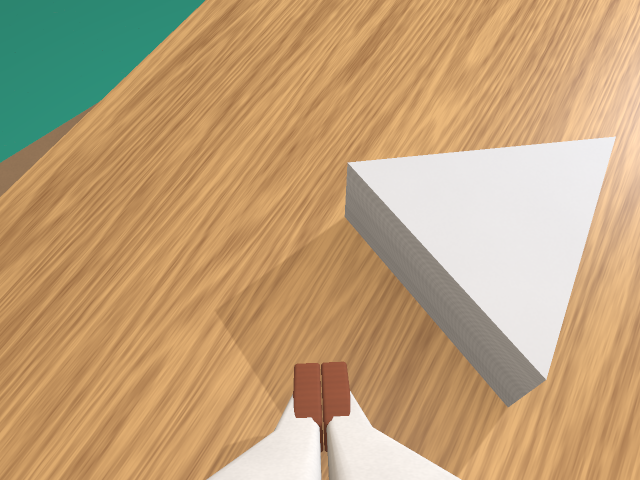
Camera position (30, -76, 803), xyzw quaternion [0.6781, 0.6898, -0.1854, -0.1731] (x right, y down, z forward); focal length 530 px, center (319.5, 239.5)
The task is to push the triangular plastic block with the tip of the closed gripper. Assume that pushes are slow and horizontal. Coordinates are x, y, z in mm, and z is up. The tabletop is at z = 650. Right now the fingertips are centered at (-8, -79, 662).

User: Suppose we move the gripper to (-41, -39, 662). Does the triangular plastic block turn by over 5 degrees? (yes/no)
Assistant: no
